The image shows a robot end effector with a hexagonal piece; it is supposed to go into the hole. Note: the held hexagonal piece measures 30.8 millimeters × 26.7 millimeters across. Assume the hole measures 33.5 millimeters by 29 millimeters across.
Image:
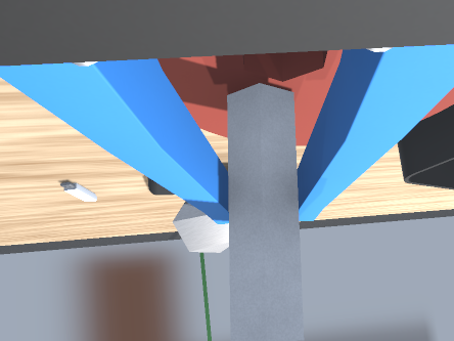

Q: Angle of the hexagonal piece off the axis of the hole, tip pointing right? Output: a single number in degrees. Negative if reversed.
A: 0

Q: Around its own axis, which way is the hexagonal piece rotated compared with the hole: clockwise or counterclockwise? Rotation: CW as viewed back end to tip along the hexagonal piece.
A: counterclockwise

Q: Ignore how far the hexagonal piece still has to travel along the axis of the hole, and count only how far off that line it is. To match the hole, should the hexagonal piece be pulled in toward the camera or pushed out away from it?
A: Pulled in

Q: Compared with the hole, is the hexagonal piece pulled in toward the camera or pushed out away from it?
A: Pushed out

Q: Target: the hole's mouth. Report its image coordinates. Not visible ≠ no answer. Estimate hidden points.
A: (285, 54)

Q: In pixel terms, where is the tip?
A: (261, 103)

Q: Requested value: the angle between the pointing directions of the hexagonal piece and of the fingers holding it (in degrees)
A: 90

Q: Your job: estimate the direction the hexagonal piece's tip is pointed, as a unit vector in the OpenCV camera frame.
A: [-0.03, -0.99, 0.15]

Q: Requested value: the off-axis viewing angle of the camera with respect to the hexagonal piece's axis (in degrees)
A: 61

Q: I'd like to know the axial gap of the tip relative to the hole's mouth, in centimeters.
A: 0.14

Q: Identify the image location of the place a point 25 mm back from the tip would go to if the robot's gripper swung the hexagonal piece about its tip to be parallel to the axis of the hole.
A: (262, 160)

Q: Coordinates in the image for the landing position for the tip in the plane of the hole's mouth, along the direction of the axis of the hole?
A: (261, 100)
